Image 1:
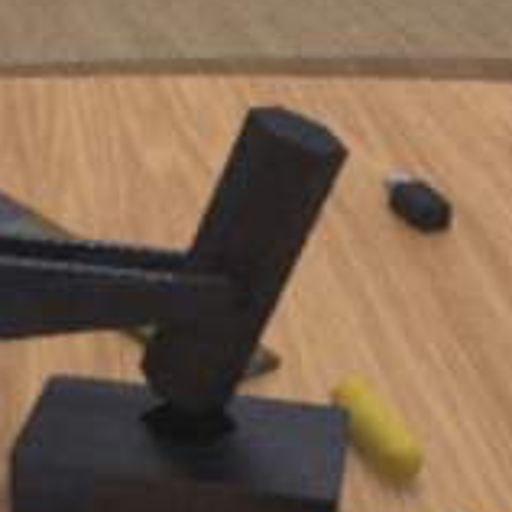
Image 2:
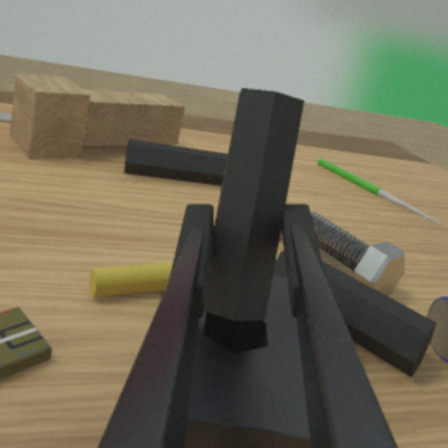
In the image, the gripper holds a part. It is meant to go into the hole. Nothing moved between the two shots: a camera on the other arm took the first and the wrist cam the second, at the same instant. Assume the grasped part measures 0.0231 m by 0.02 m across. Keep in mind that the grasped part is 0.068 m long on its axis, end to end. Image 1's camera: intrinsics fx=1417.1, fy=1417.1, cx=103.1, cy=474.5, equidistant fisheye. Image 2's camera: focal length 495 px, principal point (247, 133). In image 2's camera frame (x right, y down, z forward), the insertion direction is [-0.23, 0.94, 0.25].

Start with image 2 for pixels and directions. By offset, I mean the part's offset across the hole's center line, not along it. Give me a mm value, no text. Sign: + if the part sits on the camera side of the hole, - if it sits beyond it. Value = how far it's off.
2.2
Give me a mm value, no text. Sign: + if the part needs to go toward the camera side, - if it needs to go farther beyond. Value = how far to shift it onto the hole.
-2.2
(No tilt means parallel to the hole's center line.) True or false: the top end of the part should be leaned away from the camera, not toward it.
False
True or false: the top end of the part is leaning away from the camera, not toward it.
True
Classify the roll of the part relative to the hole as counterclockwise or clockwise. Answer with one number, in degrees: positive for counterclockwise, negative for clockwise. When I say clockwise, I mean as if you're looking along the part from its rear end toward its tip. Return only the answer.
0
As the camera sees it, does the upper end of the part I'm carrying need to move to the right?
Yes
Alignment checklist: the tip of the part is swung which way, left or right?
right
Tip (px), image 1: (184, 385)
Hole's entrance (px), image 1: (188, 421)
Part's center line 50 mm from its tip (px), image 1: (267, 200)
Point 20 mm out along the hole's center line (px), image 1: (191, 345)
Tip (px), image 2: (231, 309)
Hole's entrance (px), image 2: (236, 328)
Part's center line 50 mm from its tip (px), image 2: (260, 151)
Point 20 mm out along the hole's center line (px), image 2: (250, 273)
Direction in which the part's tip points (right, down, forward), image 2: [-0.18, 0.98, -0.08]
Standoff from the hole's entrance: 7.8 mm
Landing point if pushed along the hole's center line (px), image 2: (226, 329)
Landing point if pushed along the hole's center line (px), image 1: (182, 414)
